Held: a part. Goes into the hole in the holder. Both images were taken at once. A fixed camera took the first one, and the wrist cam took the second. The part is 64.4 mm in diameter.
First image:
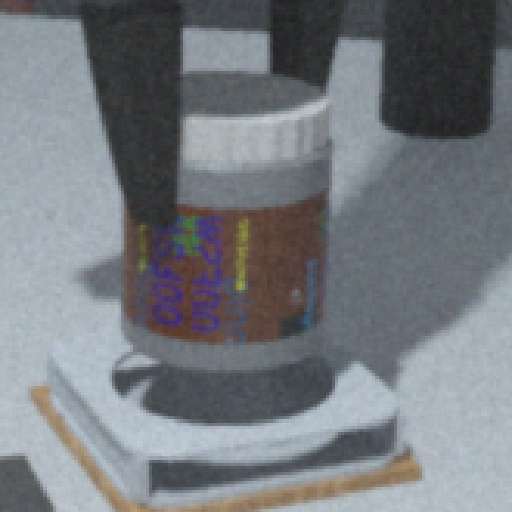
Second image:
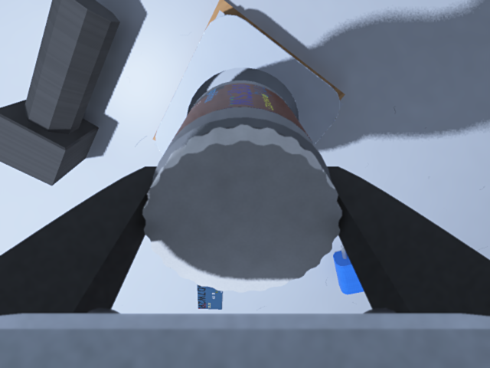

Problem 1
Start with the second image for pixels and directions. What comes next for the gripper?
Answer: It's lined up and straight, so guide it straight in.
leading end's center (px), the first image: (222, 334)
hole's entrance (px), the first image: (223, 376)
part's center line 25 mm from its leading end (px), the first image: (225, 261)
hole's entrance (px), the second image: (242, 129)
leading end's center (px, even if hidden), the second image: (240, 137)
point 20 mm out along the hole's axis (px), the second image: (243, 141)
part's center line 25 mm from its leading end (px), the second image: (241, 156)
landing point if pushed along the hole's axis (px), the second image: (240, 129)
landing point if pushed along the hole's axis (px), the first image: (221, 377)
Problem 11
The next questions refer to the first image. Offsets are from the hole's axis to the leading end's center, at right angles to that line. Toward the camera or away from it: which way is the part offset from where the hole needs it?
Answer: Toward
